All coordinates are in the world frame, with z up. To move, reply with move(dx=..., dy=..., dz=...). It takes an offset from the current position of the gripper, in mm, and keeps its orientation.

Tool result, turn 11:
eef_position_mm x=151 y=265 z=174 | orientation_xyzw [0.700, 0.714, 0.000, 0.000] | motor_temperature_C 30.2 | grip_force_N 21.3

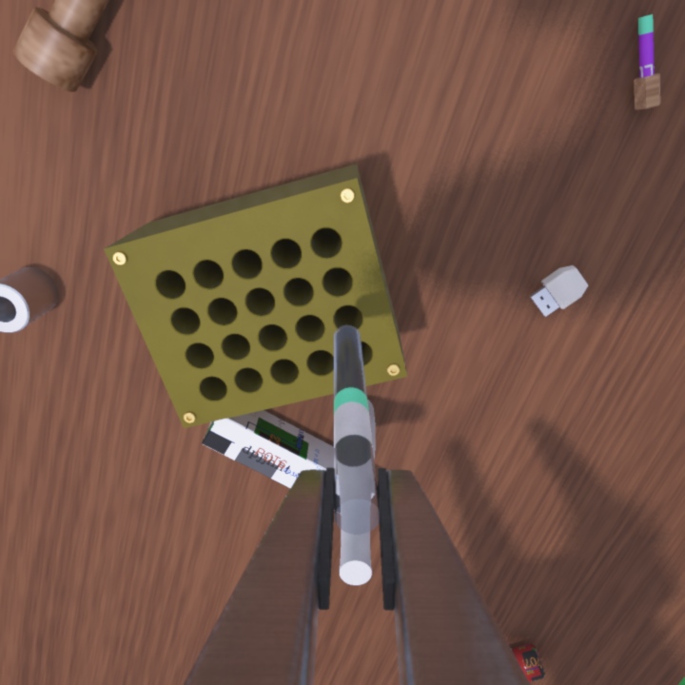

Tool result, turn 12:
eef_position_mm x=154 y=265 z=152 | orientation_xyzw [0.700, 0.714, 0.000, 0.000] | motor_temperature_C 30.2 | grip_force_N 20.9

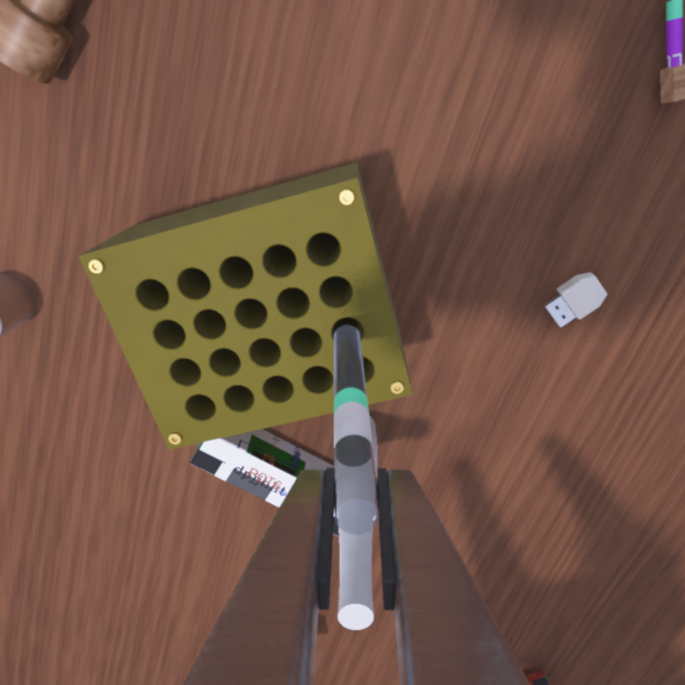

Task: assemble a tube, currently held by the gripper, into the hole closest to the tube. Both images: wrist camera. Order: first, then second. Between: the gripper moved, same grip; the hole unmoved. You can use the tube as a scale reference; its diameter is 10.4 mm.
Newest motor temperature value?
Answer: 30.2 C
